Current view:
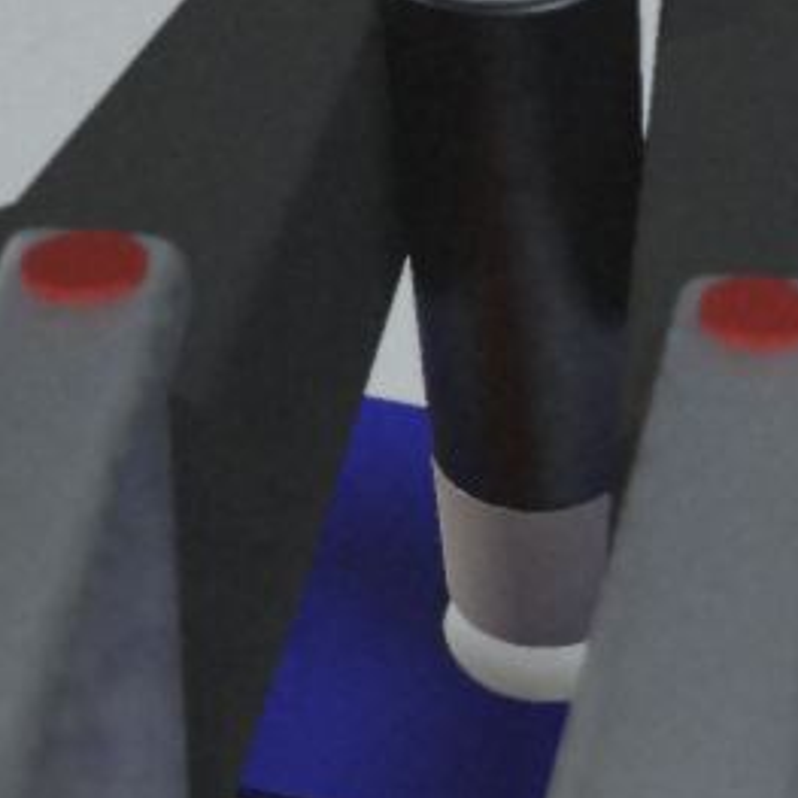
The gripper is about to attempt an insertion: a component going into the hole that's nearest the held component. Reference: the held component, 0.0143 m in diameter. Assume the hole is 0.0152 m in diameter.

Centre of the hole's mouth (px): [551, 608]
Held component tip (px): [551, 570]
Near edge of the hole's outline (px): [549, 693]
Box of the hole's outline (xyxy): [444, 532, 657, 692]
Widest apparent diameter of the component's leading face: 209 px
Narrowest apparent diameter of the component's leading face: 155 px
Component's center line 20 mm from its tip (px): [535, 352]
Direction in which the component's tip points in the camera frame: [-0.01, 0.80, 0.60]
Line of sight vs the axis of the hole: 42 degrees
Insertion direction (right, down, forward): [-0.07, 0.81, 0.59]
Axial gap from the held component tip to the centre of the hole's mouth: 6 mm
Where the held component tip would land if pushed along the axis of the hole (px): [550, 632]

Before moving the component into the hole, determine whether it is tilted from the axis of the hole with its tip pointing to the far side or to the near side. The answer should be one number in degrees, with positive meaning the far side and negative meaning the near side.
1

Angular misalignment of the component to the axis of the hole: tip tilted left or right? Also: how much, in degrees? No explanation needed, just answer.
Right, 4 degrees

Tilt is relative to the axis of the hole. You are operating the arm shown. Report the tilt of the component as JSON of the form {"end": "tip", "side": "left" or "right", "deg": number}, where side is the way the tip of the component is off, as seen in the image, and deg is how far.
{"end": "tip", "side": "right", "deg": 4}

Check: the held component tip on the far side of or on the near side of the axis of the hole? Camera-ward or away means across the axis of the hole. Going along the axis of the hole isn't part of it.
Near side

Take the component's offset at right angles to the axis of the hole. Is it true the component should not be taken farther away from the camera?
No
